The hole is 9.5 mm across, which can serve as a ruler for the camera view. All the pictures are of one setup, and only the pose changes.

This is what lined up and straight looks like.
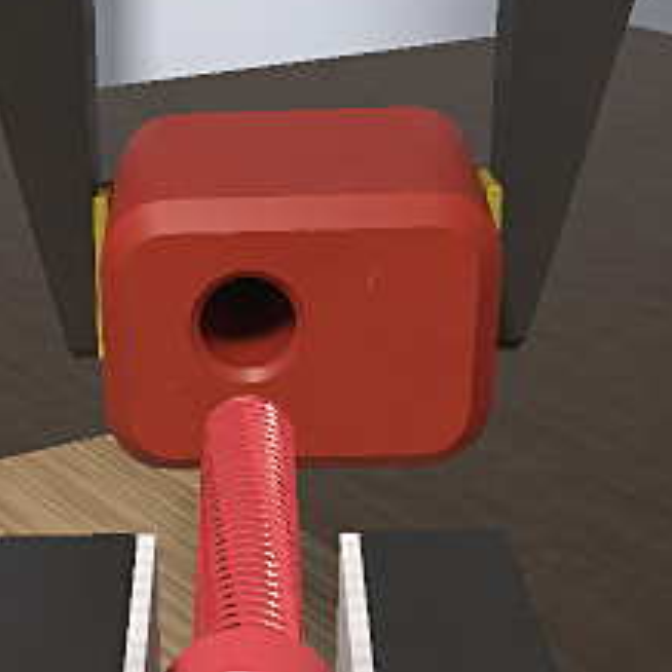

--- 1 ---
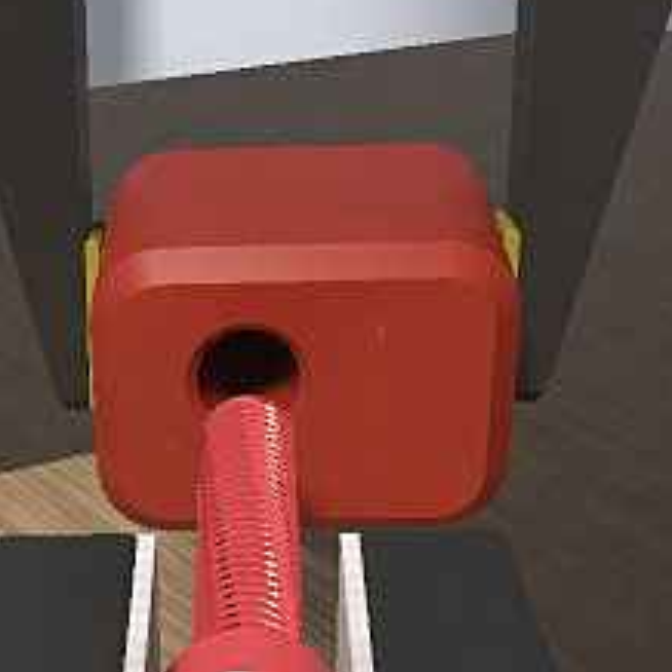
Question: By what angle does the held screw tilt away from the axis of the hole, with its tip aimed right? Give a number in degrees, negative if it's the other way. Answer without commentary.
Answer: 0
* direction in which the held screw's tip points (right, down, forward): [0.07, -0.56, 0.82]

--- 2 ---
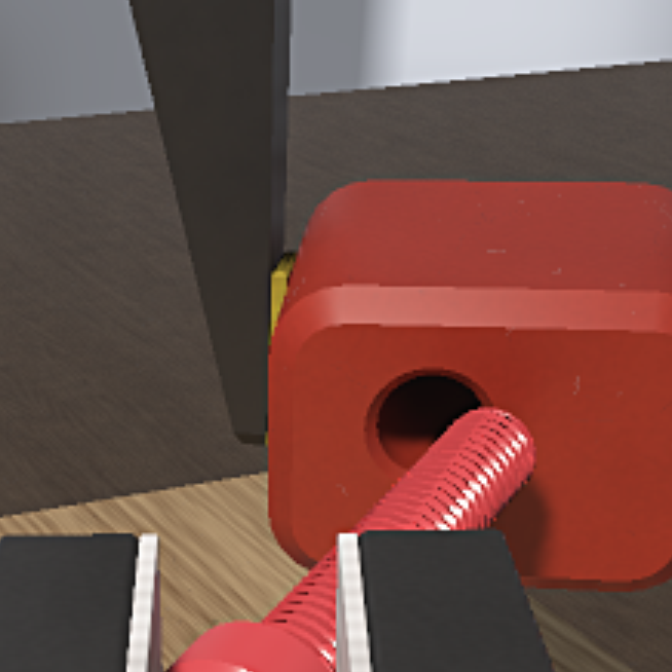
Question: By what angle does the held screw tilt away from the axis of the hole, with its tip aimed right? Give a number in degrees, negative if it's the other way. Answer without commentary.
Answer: +19
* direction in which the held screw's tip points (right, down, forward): [0.51, -0.51, 0.69]

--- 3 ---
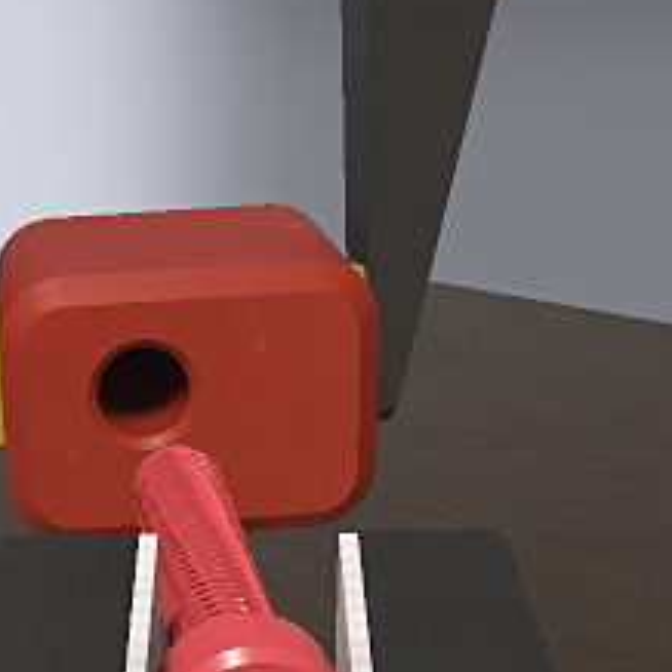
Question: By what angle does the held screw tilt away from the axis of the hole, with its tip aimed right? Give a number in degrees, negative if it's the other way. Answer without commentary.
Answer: 0
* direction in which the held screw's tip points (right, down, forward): [-0.06, -0.46, 0.89]

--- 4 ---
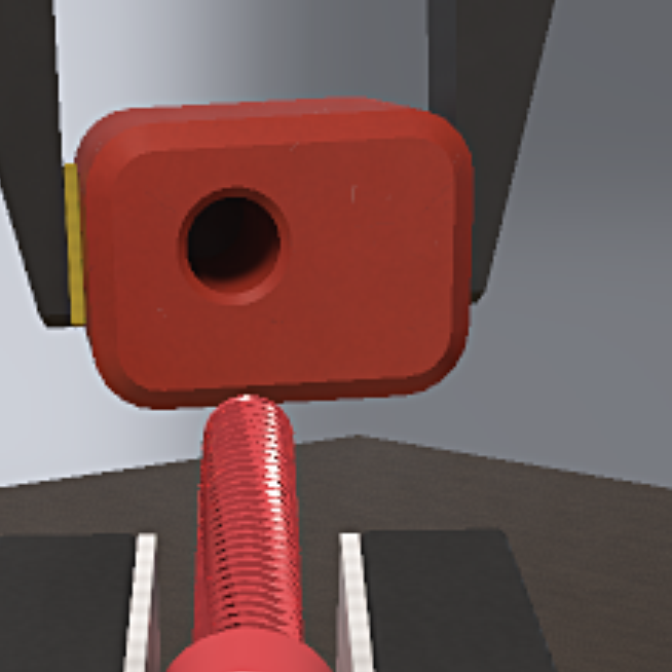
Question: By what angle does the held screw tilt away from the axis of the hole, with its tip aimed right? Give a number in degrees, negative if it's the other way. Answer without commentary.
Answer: +7
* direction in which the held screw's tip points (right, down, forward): [0.07, -0.56, 0.82]

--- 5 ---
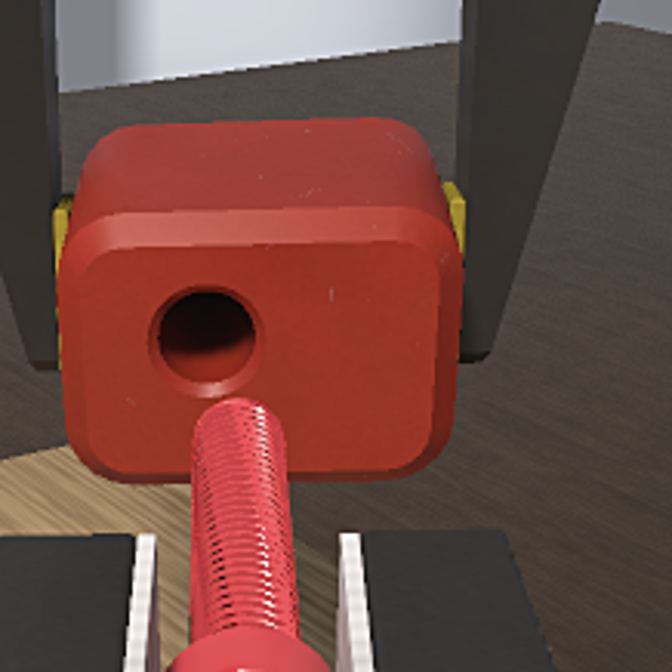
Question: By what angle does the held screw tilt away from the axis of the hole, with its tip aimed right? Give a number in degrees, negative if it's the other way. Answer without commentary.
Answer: -1
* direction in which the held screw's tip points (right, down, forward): [0.05, -0.56, 0.83]

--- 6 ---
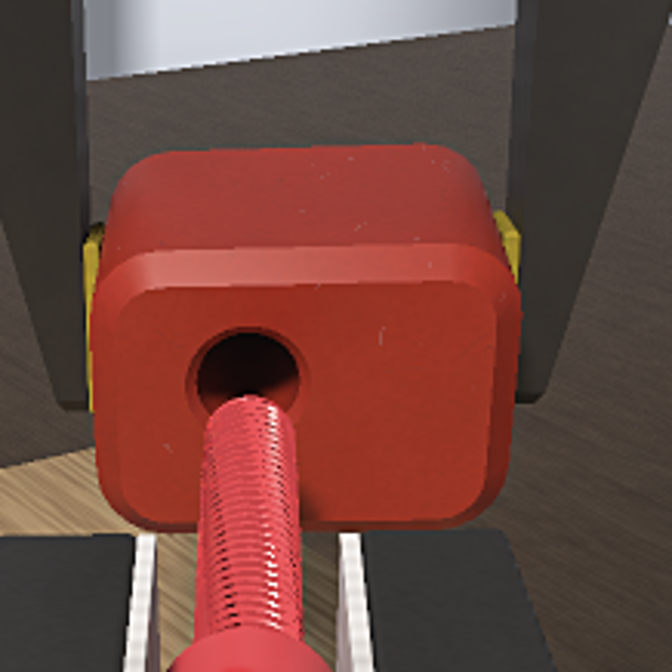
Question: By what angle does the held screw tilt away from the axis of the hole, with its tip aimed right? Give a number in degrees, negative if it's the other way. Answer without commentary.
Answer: 0
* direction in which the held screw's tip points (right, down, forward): [0.07, -0.56, 0.82]

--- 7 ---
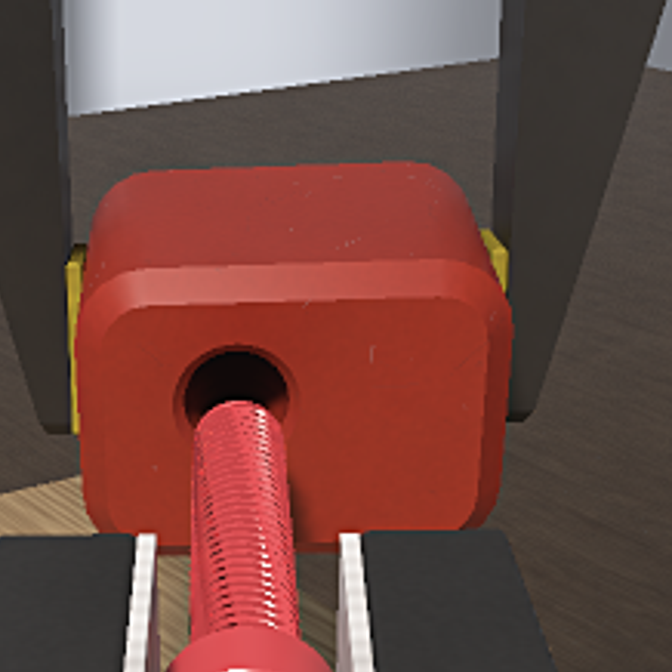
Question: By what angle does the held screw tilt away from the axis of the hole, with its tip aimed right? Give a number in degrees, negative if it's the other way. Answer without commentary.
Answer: 0
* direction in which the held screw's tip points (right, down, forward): [0.05, -0.55, 0.83]
